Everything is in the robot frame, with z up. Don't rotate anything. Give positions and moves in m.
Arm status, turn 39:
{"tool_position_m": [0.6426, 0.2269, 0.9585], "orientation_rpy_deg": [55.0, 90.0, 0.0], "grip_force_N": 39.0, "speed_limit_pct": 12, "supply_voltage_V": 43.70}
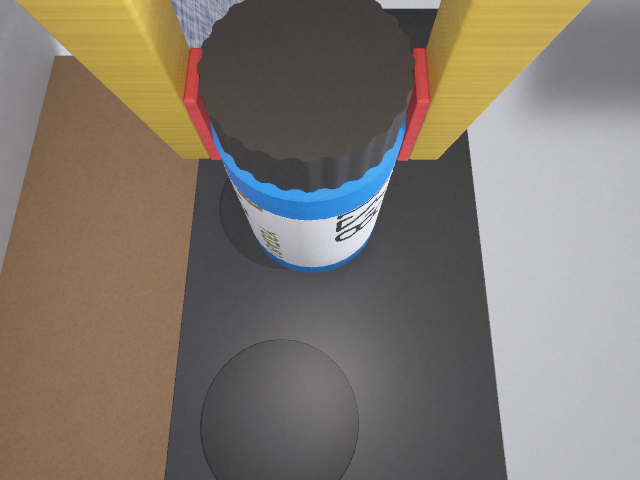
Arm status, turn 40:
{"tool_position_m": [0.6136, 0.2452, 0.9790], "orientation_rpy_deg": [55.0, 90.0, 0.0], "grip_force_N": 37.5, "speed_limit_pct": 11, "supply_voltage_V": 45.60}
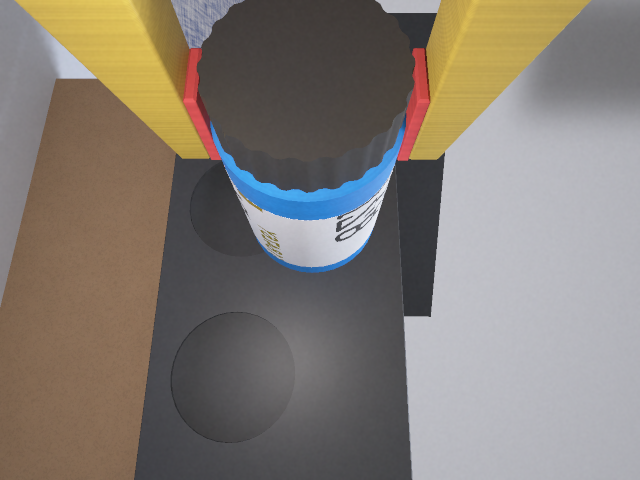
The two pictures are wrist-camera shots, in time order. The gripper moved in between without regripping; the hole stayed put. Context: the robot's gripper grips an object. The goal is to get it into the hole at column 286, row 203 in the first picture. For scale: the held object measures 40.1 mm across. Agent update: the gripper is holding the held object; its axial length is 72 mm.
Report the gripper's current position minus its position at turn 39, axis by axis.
[-0.0290, 0.0183, 0.0205]
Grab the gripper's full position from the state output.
[0.6136, 0.2452, 0.9790]
